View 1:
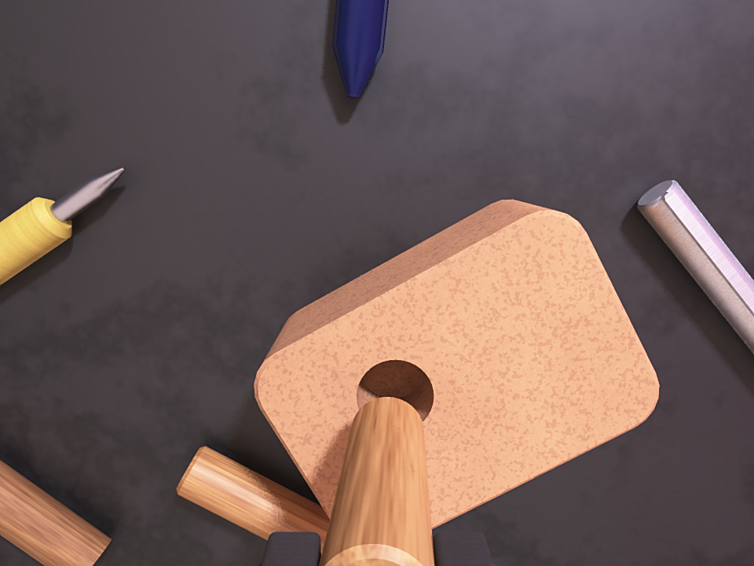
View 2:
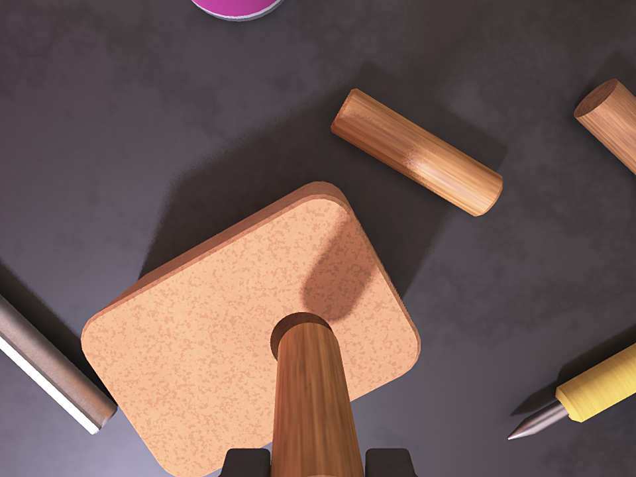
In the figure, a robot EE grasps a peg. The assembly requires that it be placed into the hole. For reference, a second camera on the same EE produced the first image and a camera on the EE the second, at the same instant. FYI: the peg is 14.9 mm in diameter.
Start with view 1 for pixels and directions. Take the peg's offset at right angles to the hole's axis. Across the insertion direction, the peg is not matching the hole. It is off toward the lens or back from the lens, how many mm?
Back from the lens, 2.8 mm.
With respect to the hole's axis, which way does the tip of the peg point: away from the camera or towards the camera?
Away
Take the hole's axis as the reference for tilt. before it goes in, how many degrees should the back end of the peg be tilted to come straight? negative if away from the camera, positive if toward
-3.1°
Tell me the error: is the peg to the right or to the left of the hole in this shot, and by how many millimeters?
To the left, 2.0 millimeters
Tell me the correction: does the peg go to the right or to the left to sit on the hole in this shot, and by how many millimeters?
To the right, 2.0 millimeters
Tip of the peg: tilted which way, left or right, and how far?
2.5° to the right
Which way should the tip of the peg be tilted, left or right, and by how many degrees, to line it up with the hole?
Left, 2.5 degrees
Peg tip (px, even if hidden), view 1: (387, 429)
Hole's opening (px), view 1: (395, 396)
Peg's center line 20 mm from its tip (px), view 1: (384, 473)
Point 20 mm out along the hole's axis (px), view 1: (398, 436)
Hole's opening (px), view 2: (302, 342)
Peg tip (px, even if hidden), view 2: (308, 349)
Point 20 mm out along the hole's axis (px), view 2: (300, 377)
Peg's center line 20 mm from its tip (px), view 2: (311, 393)
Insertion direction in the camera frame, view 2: [0.00, -0.19, 0.98]
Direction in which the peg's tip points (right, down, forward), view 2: [-0.05, -0.24, 0.97]
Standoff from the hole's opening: 10.8 mm
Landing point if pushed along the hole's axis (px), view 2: (309, 332)
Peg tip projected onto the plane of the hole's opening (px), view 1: (386, 409)
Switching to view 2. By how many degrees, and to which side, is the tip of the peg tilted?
2.8° to the left
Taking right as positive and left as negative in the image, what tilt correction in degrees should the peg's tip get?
2.8°
